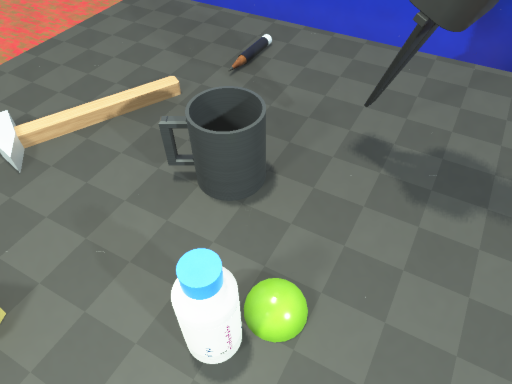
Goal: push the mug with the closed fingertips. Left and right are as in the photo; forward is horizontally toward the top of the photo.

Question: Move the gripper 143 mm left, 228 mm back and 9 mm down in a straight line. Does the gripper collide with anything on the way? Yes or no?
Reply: Yes
